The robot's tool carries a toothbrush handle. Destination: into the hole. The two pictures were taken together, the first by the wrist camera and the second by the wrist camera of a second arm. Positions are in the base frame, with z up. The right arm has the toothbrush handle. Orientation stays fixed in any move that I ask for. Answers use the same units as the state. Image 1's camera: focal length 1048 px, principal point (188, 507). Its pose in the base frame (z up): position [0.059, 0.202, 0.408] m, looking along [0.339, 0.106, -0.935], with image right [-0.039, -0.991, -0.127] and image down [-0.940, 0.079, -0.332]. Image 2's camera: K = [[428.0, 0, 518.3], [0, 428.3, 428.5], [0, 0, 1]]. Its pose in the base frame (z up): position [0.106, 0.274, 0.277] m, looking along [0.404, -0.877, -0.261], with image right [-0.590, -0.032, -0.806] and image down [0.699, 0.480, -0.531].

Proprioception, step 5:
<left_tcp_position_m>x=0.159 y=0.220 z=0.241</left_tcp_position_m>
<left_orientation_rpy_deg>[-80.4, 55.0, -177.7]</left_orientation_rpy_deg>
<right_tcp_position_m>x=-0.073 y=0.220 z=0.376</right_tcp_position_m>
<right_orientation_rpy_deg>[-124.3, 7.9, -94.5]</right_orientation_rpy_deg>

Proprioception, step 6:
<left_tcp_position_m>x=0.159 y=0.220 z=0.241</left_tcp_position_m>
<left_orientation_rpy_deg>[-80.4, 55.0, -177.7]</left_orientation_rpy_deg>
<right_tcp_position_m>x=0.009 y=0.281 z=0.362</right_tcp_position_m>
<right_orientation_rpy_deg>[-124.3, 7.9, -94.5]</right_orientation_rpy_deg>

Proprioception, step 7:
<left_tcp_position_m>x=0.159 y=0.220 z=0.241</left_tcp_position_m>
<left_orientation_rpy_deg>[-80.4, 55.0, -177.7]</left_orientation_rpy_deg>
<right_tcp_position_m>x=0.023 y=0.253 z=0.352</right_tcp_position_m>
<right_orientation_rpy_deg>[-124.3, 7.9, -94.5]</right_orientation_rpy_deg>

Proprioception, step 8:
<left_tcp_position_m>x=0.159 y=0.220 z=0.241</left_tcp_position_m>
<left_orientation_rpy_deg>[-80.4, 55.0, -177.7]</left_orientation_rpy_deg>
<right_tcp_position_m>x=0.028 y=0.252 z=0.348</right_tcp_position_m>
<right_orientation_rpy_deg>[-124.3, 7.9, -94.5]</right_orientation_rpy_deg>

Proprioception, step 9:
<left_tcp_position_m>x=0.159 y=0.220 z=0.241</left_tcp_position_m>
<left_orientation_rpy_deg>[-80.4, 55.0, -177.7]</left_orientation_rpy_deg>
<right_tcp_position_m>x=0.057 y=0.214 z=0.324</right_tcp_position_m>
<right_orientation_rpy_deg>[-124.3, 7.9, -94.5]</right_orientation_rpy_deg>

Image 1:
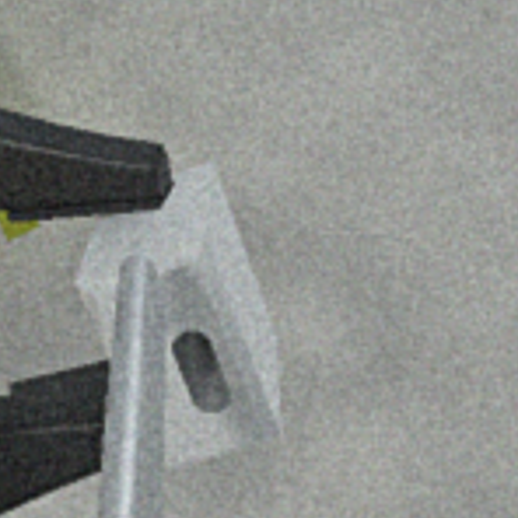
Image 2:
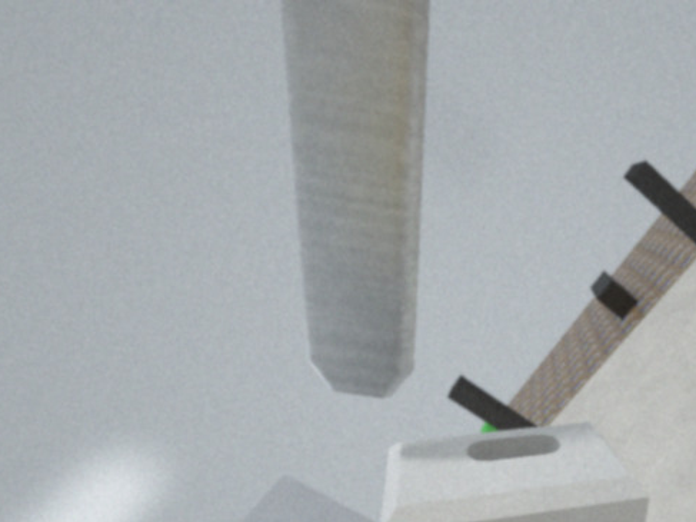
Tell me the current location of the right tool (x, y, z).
x=0.057 y=0.214 z=0.324
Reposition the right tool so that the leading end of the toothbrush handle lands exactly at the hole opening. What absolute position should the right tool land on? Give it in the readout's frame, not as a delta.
x=0.054 y=0.209 z=0.301
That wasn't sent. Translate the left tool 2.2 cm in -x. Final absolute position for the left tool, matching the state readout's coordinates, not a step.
x=0.137 y=0.220 z=0.241
